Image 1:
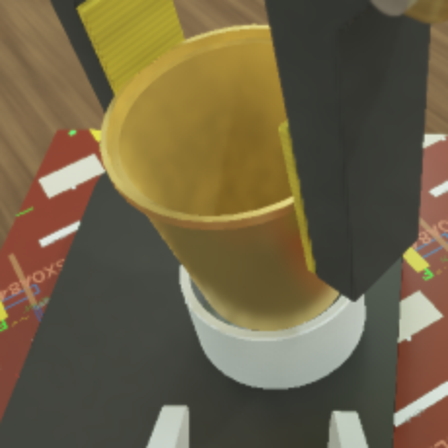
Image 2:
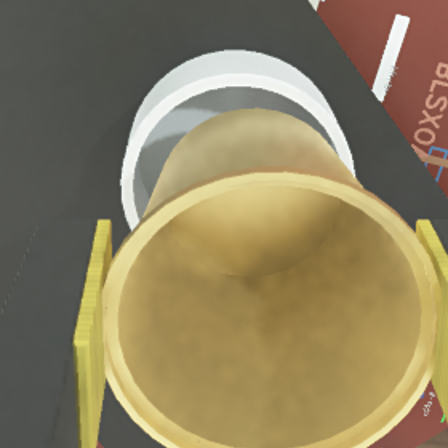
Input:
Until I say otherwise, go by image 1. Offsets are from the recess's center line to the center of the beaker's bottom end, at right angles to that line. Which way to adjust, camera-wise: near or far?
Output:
Far.
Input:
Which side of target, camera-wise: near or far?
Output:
Near.
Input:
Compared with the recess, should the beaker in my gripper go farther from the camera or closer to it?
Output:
It should go farther from the camera.
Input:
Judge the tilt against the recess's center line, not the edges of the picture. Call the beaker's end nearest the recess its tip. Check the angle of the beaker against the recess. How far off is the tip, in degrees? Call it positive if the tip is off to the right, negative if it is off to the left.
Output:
+3.0°
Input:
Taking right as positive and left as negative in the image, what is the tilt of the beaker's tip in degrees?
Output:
3.0°
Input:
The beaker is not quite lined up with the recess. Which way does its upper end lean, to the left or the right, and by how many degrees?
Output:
To the left, 3.0°
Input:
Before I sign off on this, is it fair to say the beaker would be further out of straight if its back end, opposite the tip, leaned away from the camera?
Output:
No
